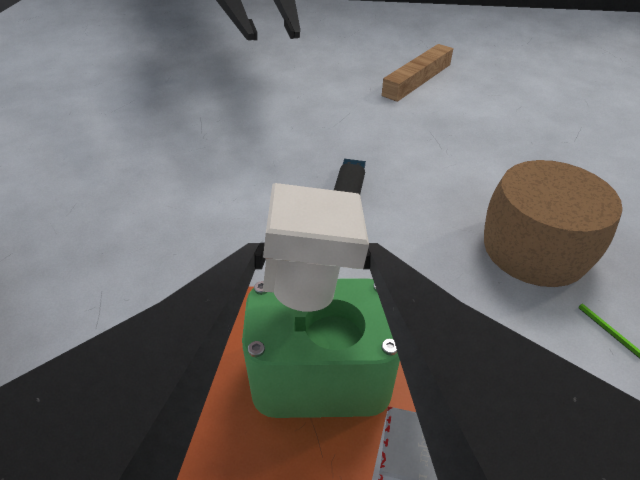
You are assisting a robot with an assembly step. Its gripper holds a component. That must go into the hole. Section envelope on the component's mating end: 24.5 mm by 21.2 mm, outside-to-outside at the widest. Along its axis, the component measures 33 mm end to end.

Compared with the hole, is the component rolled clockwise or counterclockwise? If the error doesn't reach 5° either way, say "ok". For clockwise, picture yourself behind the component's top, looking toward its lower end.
ok
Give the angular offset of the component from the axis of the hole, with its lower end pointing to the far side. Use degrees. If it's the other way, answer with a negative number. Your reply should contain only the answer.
-10
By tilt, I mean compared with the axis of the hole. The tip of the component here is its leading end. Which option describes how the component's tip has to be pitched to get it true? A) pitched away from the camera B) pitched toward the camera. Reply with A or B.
A
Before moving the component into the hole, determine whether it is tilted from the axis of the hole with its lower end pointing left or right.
left
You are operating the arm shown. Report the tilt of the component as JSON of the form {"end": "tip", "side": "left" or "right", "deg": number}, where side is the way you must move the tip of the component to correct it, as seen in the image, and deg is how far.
{"end": "tip", "side": "right", "deg": 8}
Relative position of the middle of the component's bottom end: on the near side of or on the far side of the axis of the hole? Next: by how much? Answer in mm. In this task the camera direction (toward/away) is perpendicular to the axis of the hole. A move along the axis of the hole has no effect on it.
4.1 mm to the far side
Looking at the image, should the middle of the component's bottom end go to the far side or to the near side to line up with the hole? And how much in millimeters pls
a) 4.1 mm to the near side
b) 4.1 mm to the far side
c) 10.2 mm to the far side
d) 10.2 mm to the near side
a
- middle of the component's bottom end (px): (303, 291)
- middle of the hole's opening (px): (334, 323)
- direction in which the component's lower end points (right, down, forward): [-0.15, 0.82, 0.55]
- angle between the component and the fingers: 70°
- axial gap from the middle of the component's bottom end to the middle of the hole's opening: 12.6 mm
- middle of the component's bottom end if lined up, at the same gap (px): (335, 301)
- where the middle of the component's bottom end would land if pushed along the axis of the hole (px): (304, 313)
